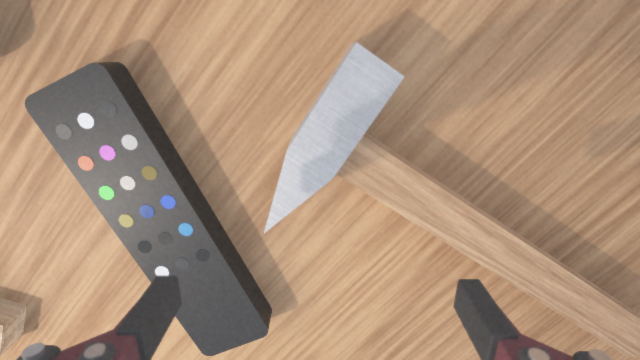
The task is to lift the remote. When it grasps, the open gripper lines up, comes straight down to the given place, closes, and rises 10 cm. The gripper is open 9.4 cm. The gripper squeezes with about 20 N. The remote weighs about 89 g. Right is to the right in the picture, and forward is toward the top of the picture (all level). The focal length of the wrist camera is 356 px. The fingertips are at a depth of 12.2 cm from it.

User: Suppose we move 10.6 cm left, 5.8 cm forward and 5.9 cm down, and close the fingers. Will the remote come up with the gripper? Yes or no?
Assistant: Yes
